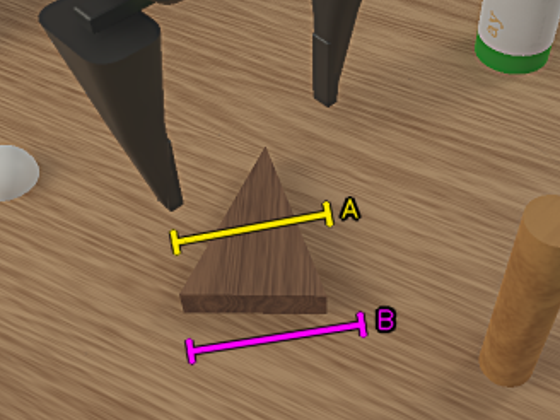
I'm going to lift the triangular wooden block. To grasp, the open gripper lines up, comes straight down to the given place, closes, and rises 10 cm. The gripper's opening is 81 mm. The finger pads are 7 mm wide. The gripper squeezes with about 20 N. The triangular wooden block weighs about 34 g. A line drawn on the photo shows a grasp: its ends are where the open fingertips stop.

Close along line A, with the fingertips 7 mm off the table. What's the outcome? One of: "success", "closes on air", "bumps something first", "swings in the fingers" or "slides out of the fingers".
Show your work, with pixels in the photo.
Open fingertips: (175, 242) and (328, 213)
Way in: clear.
The fingers overlap it by 9 mm from their tips.
Width at the pads: 39 mm
Once gripped, the pads press on it about 20° from head-on.
Weight: about 34 g
Center of mass: (258, 249), 16 mm horizontally from the middle of where it's gripped
The pads can hold that.
Answer: success
